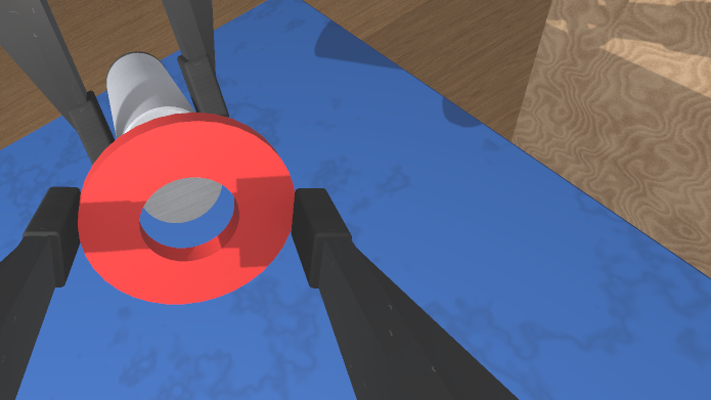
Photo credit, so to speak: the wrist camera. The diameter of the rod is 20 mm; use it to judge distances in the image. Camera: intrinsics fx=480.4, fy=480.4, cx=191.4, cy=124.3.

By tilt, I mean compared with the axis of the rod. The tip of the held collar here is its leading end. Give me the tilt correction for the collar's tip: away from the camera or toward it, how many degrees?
Away from the camera, 3°
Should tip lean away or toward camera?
away
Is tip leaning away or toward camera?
toward
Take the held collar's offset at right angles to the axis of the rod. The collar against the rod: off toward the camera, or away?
away
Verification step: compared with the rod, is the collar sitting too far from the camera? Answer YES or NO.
YES
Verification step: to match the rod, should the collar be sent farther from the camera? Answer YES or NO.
NO
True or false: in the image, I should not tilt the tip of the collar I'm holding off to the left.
False
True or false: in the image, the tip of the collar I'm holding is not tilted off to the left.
True
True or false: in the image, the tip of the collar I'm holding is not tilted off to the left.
True
